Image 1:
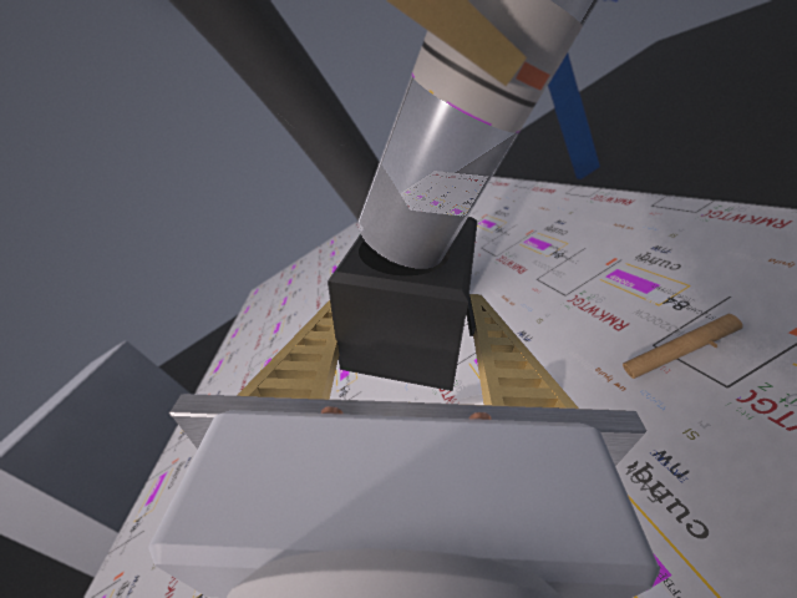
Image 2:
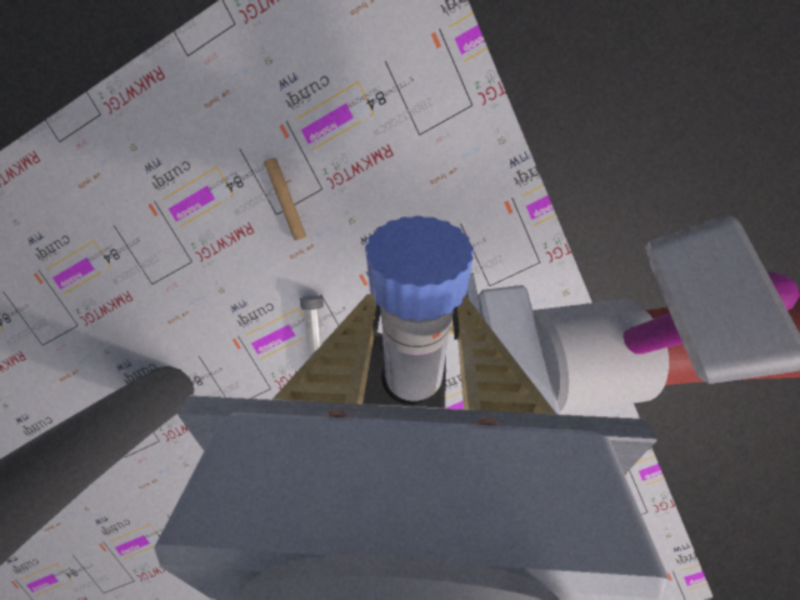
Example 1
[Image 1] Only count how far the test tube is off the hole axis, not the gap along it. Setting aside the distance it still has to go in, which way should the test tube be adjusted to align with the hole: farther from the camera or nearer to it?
Farther

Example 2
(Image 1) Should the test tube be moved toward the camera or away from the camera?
away from the camera

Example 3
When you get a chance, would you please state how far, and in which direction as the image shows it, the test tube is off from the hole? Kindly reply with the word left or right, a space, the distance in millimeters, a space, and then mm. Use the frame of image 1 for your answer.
left 1 mm

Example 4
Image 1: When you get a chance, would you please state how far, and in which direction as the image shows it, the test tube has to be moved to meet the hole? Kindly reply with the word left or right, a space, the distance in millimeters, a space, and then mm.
right 1 mm

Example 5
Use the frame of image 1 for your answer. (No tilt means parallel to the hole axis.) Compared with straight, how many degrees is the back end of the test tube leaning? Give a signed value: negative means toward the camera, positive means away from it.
-5°

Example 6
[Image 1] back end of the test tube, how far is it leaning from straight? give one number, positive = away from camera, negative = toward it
-5°

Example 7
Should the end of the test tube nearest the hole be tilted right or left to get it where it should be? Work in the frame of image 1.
right

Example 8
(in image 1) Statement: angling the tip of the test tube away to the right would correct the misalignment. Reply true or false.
true

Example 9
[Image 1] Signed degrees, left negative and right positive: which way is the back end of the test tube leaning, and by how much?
+21°
